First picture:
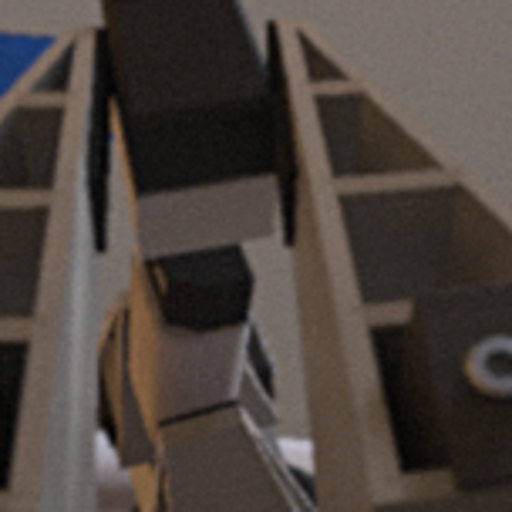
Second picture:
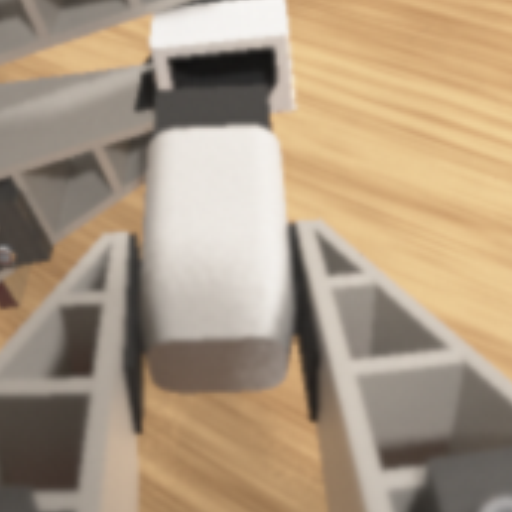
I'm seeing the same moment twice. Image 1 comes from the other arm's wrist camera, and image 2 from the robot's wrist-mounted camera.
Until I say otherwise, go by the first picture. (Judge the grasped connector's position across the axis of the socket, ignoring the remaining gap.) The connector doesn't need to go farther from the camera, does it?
Yes, it does.
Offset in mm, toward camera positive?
1.7 mm
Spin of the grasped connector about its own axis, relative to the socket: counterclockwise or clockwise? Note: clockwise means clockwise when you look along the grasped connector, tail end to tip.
clockwise
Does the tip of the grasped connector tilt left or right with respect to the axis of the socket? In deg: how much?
4° right
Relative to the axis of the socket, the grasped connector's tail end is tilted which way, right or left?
left
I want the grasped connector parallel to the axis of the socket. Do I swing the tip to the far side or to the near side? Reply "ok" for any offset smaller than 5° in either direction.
ok
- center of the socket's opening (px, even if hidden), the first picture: [189, 182]
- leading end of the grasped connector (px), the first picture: [195, 236]
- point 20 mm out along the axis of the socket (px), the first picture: [192, 273]
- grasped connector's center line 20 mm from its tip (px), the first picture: [187, 318]
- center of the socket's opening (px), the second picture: [224, 80]
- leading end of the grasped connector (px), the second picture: [213, 113]
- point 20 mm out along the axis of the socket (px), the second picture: [225, 157]
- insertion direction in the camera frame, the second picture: [0.00, -0.54, 0.84]
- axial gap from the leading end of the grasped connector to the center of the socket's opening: 9.1 mm
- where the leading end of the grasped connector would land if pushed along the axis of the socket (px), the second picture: [214, 80]
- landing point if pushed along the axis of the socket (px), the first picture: [193, 192]
